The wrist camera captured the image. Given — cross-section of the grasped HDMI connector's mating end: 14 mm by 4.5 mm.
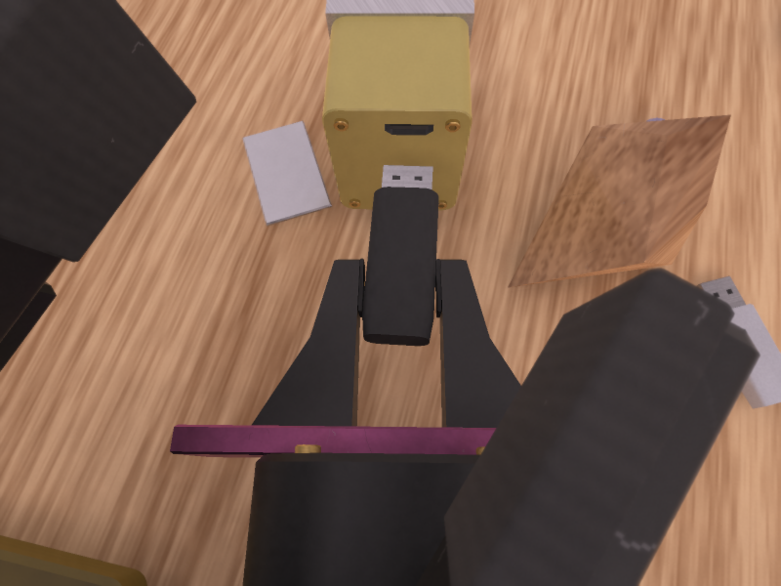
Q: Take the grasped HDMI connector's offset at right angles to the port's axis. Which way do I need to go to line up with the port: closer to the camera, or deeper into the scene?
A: Closer to the camera.
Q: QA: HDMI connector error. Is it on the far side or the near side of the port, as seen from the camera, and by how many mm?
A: Far side, 2.2 mm
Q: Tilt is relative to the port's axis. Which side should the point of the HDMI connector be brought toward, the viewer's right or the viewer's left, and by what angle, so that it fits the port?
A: The viewer's left, 2.4°
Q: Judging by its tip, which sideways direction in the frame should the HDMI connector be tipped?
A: Left
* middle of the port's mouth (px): [409, 129]
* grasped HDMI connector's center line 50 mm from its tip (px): [396, 337]
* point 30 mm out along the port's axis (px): [407, 220]
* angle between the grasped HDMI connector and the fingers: 3.4°
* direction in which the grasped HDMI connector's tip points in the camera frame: [0.07, -0.93, 0.35]
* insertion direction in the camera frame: [0.03, -0.93, 0.35]
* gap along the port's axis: 12.4 mm
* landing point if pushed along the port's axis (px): [409, 134]
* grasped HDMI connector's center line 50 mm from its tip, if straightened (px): [404, 338]
